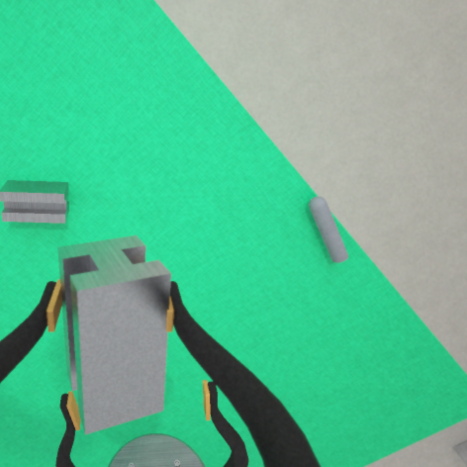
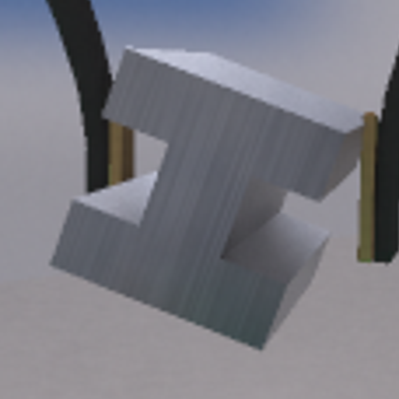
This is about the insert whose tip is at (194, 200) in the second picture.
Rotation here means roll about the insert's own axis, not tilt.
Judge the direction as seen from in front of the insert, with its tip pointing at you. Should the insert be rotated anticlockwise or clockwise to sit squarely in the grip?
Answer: Anticlockwise
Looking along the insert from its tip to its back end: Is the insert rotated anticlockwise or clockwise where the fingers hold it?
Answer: Clockwise
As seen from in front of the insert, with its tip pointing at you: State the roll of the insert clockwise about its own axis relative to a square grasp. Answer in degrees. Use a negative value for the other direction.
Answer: +20
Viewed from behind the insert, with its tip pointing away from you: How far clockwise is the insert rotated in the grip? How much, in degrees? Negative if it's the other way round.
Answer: -20
